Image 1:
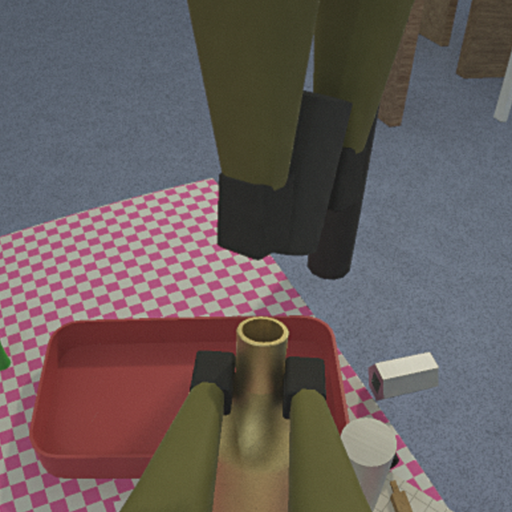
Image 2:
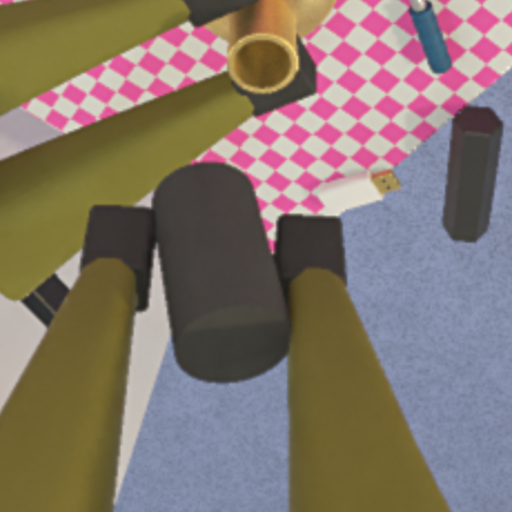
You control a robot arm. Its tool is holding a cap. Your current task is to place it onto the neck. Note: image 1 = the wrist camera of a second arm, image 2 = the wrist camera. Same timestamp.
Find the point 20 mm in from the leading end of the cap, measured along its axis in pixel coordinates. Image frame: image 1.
(297, 146)
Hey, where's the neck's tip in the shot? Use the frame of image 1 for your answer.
(262, 330)
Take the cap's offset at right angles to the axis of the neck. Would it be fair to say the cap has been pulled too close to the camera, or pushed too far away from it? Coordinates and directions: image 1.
pulled
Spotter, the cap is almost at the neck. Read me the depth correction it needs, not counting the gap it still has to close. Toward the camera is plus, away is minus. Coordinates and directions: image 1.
-11.7 mm
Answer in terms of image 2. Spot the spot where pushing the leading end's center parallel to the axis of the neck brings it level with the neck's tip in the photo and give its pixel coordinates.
(210, 95)
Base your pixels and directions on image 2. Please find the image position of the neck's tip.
(262, 64)
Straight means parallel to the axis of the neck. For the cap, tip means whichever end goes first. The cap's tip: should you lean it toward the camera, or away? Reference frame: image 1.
away
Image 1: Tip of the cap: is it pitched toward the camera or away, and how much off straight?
Toward, 8°
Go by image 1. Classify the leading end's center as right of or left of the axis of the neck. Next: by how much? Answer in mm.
1.4 mm right
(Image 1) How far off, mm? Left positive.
-1.4 mm
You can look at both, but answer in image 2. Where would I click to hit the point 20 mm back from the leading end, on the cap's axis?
(222, 290)
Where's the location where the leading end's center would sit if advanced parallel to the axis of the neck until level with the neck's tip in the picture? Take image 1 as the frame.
(266, 359)
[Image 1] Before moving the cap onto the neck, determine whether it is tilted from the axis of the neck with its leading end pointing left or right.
left
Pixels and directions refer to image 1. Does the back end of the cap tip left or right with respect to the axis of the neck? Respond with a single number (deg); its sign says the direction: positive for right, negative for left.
+7
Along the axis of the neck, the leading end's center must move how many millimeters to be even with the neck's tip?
30.5 mm
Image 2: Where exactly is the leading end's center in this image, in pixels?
(203, 200)
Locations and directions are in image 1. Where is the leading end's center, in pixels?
(276, 240)
